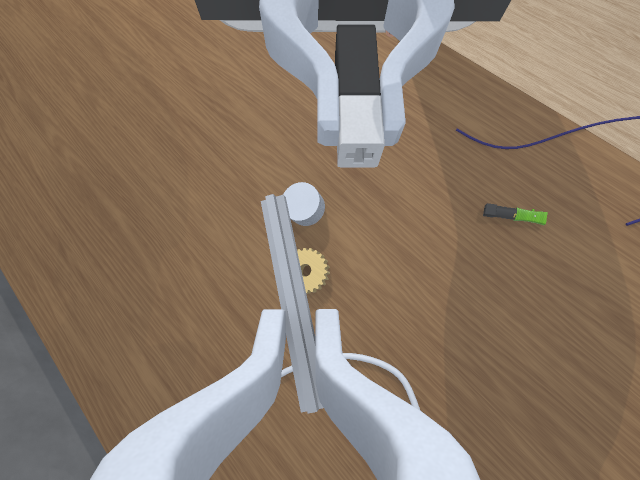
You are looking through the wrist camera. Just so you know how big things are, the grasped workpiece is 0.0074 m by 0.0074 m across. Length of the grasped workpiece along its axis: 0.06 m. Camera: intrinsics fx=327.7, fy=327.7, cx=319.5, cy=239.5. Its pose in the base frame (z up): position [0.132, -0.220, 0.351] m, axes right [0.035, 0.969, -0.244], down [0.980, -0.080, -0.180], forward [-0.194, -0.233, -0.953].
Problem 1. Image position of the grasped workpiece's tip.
(273, 199)
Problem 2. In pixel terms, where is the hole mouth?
(359, 156)
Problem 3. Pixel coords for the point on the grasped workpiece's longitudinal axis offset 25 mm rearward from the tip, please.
(289, 278)
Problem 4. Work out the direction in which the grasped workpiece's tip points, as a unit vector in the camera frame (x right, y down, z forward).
[-0.22, -0.94, 0.25]
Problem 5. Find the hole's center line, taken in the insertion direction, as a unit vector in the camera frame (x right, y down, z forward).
[0.00, -0.95, 0.31]
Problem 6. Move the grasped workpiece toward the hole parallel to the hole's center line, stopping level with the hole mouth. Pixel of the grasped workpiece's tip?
(274, 171)
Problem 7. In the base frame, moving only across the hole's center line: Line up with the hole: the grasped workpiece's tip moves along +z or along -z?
+z
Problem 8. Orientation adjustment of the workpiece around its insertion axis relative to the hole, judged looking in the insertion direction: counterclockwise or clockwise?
clockwise
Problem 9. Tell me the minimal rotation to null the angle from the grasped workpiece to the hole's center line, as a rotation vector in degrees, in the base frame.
[1, -6, -11]
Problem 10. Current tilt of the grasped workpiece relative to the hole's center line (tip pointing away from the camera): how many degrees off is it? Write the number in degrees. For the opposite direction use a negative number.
-3
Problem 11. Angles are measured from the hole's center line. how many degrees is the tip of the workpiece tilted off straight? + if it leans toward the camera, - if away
+3°
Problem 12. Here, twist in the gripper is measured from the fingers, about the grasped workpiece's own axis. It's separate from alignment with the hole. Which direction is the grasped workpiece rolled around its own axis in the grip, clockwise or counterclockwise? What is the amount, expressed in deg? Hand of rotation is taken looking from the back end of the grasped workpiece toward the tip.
12° counterclockwise
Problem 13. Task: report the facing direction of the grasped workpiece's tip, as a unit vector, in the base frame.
[-0.98, -0.19, -0.01]
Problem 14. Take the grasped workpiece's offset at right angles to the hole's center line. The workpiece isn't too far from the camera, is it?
Yes, it is.
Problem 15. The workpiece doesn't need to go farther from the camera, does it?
No, it doesn't.
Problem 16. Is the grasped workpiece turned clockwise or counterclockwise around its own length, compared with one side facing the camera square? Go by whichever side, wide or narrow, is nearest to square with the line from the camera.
Counterclockwise
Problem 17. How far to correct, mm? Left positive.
-26 mm
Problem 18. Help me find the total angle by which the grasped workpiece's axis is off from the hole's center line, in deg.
13
